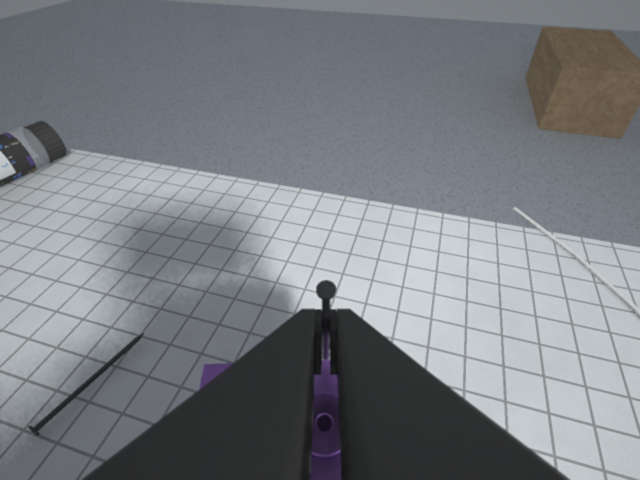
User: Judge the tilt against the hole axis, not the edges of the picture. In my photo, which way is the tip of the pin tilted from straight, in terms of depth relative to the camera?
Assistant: Away from the camera
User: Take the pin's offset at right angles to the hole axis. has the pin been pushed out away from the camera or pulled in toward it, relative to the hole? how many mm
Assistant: pushed out away from the camera, 20 mm
